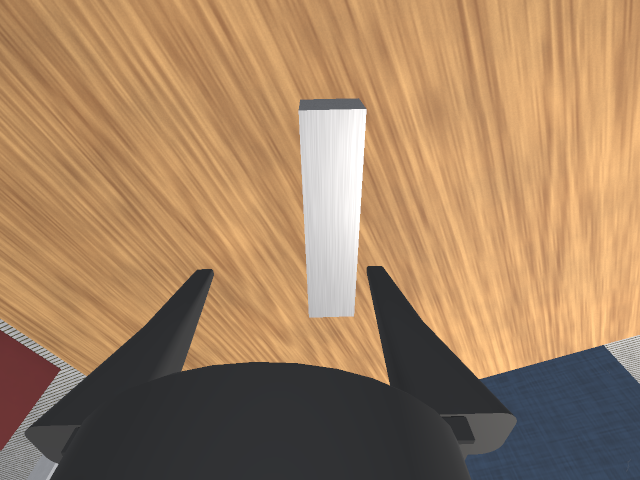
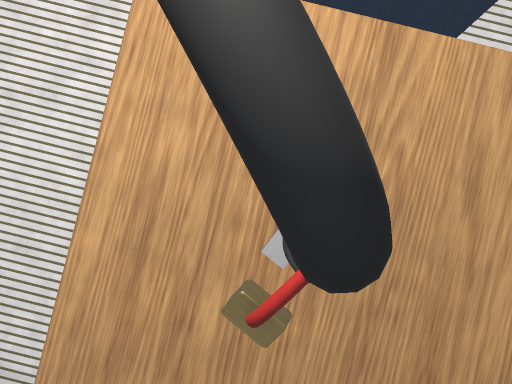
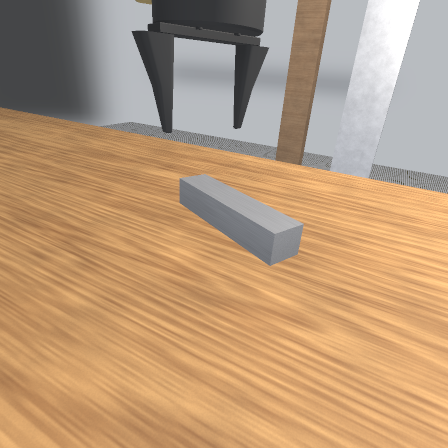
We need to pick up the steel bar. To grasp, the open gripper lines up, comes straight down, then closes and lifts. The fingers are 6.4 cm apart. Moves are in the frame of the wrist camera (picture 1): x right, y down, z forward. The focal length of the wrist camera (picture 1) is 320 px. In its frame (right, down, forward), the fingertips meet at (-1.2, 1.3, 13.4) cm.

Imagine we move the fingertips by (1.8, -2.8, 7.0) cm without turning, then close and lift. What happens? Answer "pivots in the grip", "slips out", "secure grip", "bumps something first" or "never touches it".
secure grip

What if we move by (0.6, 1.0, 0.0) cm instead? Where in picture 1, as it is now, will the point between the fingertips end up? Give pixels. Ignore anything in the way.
(303, 294)

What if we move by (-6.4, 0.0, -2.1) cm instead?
(102, 276)
